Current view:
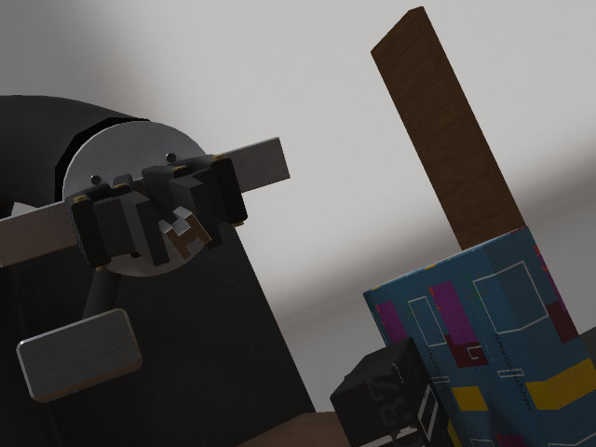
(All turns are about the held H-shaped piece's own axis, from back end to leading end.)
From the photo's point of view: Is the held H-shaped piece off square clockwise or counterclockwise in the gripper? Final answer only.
counterclockwise

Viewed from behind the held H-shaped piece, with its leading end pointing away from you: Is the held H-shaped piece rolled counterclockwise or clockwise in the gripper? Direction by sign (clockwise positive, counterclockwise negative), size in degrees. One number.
19
